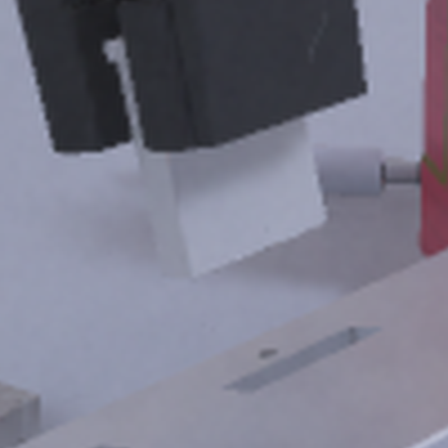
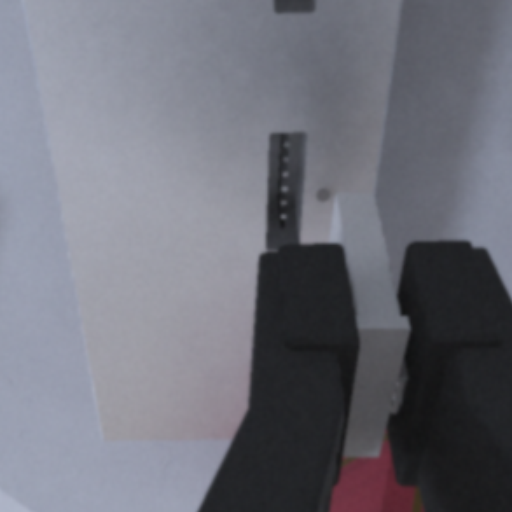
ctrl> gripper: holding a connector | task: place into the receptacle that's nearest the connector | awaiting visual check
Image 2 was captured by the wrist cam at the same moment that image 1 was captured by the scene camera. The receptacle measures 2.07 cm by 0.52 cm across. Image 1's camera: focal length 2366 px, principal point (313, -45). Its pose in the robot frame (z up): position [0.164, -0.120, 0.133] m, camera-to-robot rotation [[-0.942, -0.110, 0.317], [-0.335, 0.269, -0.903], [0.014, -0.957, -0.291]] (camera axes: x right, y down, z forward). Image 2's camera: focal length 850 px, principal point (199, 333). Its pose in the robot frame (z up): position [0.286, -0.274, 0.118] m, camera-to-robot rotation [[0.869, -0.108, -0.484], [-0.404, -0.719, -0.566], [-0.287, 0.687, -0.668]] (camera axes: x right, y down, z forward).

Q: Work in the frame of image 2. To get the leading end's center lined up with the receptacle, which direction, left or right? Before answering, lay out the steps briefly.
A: Leading end at (345, 253), receptacle at (285, 195)
Gap along the axis ≈ 11.1 mm
Pushed straight in, it lands at (336, 204)
Its miss has a component of 49.7 px right
Scale that way ≈ 6.99 px/mm
Offset = 49.7 / 6.99 = 7.1 mm
Final answer: Left
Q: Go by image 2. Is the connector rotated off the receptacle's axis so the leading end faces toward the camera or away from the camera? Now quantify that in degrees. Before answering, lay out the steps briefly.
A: Leading end at (345, 253)
20 mm back along its center line: (362, 360)
If it were straight, that would be at (363, 361)
The difference has a component of 1.9 px toward the camera
At about 5.62 px/mm, that's 1.9 / 5.62 = 0.3 mm
Its back end leans asin(0.3 / 20) = 1° that way, so its leading end points away from the camera
Final answer: Away, 1°
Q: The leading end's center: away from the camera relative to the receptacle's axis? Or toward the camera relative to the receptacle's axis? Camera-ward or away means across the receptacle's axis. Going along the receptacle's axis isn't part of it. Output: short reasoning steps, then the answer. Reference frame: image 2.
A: Image 2: leading end at (345, 253), receptacle at (285, 195)
Image 1: leading end at (246, 250), receptacle at (303, 358)
Let g be the gap along the axis, d the offset away from image 2's camera, and s the offset to the right in image 2
s ≈ 7.1 mm
In image 2 it looks 8.8 mm out along the axis: 0.59 g + 0.8 d - 0.04 s = 8.8
In image 1 it looks 12.5 mm out along the axis: 0.97 g + 0.21 d + 0.16 s = 12.5
Solving: g = 11.0 mm, d = 3.2 mm
Final answer: Away
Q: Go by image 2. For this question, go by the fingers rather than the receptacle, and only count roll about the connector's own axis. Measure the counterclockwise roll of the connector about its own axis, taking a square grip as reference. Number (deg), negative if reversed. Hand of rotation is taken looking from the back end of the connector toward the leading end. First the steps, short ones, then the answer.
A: Across its leading end, its midline runs from (326, 253) to (363, 254)
Square in the fingers, that would run from (326, 254) to (363, 253)
So it's rolled about 2° clockwise
Final answer: -2
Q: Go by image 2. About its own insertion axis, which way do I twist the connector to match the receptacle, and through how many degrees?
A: Counterclockwise, through 2 degrees.
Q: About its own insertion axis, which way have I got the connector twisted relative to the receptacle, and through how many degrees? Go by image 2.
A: Clockwise, through 2 degrees.
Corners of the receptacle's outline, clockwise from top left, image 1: (217, 389), (351, 326), (386, 328), (252, 392)
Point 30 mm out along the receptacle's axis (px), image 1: (249, 82)
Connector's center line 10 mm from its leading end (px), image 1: (228, 161)
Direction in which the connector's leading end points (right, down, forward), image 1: [0.20, 0.97, 0.12]
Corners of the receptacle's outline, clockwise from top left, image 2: (269, 132), (307, 132), (299, 250), (265, 250)
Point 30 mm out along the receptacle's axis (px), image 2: (300, 345)
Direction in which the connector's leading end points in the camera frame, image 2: [0.02, -0.70, 0.71]
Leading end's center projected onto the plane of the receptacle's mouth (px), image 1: (266, 348)
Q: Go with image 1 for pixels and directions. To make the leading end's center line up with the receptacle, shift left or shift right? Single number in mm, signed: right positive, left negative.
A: 3.7
